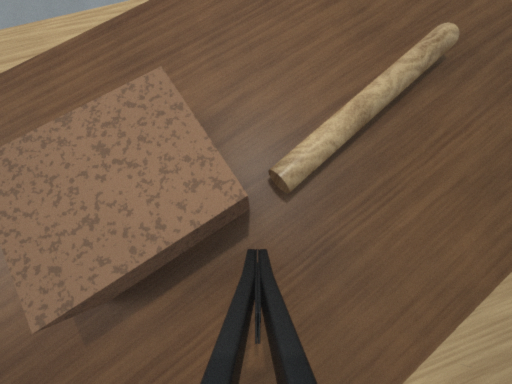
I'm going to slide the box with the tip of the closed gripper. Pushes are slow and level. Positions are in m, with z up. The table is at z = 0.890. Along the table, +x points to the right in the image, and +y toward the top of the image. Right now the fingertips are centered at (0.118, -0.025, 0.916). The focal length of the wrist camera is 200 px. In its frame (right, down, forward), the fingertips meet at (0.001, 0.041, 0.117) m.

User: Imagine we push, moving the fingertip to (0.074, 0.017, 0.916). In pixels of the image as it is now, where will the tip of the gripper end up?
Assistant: (187, 192)

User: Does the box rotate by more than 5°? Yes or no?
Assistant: Yes
